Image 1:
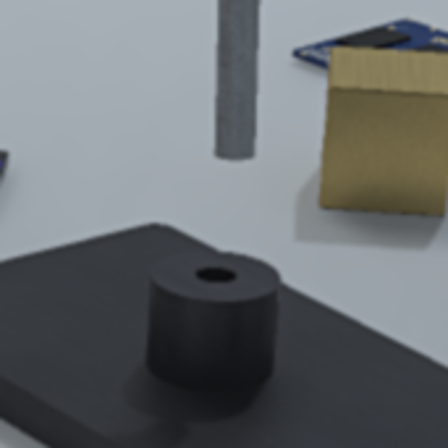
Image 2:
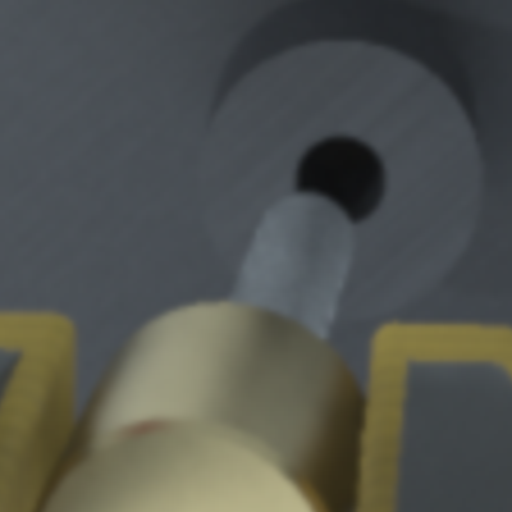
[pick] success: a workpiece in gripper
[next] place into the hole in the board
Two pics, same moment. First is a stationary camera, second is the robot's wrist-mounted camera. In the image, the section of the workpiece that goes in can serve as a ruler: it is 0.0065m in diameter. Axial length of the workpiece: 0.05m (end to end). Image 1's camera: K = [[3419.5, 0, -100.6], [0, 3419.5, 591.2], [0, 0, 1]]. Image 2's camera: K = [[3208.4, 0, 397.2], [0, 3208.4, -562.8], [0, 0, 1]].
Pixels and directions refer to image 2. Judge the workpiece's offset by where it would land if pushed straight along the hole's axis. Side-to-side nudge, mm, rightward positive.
2.1 mm

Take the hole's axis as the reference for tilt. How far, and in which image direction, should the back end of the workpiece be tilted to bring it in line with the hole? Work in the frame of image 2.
6° to the right

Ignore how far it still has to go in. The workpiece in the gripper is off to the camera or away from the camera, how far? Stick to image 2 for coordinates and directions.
To the camera, 1.5 mm.

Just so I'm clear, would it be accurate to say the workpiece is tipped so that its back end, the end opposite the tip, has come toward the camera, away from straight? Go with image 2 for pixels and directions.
No

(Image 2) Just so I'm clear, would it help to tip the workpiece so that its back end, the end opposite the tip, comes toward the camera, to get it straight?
Yes
